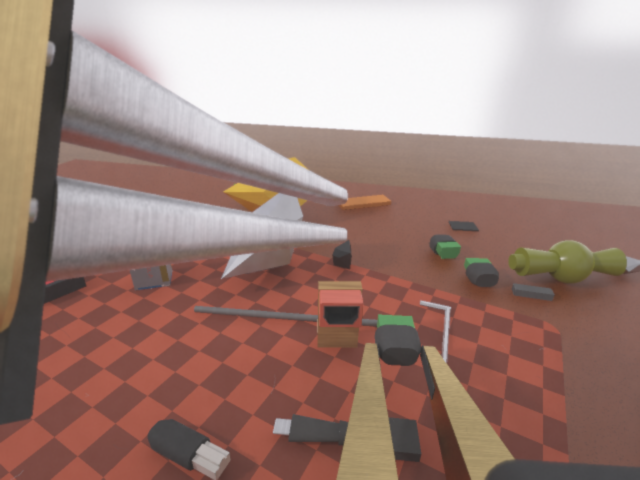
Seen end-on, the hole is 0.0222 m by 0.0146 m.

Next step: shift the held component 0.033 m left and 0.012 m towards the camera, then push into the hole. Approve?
Not yet. Swing the held component's tail end 4° right, pivoting on its leading end. Then make that move, and push it straight in.
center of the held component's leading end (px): (393, 323)
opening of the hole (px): (341, 315)
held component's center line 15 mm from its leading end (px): (396, 339)
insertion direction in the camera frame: [-0.01, -0.47, 0.88]
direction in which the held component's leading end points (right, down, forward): [0.05, -0.46, 0.88]
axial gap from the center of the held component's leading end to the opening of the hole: 0.003 m
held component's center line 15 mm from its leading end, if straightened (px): (398, 339)
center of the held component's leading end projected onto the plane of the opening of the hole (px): (392, 320)
